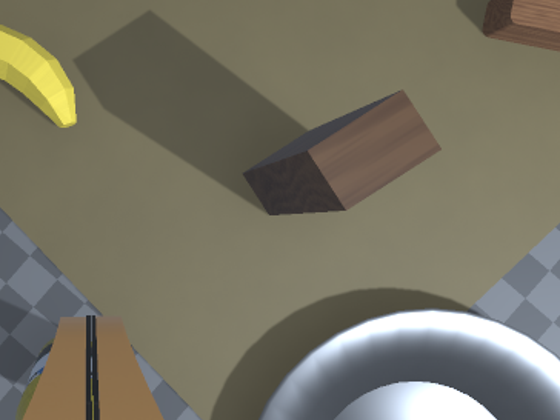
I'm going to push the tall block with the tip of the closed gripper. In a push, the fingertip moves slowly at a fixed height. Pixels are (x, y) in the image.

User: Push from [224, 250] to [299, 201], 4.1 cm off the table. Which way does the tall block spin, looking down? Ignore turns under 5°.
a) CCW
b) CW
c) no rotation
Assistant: a
